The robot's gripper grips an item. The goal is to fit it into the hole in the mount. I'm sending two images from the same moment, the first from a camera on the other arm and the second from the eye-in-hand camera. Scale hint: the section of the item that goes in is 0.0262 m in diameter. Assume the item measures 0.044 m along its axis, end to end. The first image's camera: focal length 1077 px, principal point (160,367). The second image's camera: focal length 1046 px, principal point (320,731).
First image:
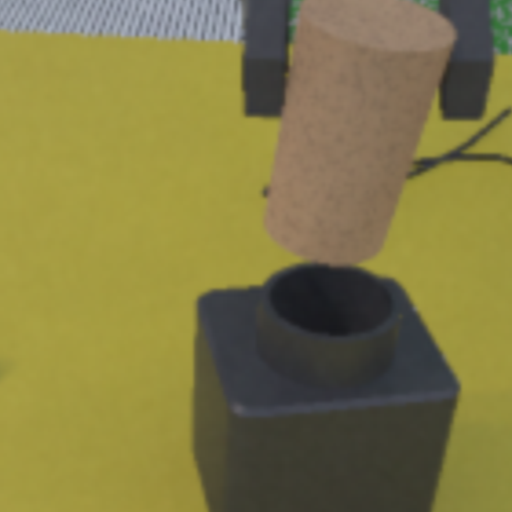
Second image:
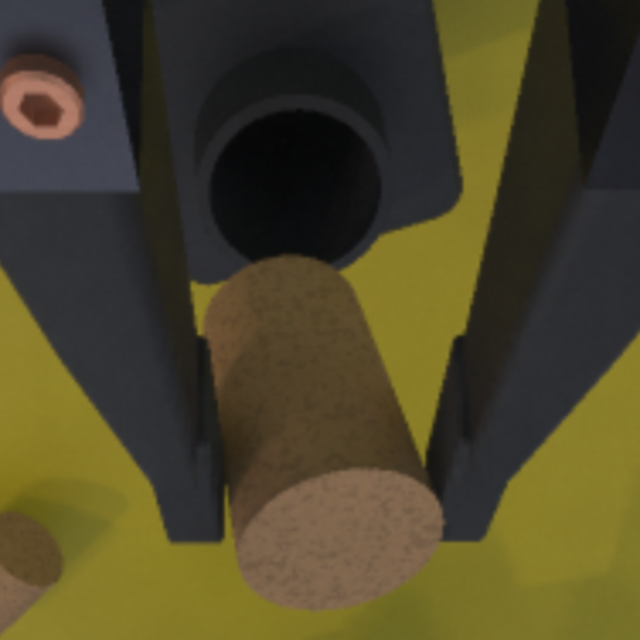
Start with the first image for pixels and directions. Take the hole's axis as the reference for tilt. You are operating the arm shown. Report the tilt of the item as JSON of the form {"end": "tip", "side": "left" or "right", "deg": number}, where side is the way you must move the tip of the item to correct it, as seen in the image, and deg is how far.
{"end": "tip", "side": "right", "deg": 7}

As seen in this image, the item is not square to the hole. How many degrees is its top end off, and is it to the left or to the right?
7 degrees, to the right

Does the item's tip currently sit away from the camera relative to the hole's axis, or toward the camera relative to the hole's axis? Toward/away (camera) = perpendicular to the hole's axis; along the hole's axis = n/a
Toward

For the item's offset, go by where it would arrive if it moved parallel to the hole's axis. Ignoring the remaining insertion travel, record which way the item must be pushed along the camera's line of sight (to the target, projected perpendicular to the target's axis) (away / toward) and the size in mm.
Away, 7.6 mm
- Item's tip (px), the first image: (323,230)
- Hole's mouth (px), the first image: (330,299)
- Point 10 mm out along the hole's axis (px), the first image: (335,260)
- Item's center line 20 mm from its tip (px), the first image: (346,141)
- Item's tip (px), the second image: (282,328)
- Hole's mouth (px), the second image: (295,196)
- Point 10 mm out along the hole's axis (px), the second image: (300,235)
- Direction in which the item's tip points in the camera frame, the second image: [-0.20, -0.85, 0.49]
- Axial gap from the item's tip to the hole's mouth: 21.5 mm
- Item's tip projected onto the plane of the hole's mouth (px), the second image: (273,240)
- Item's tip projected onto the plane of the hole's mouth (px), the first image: (313,317)

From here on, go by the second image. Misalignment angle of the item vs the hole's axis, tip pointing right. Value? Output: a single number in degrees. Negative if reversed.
-7

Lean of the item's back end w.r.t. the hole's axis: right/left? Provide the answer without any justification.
Right
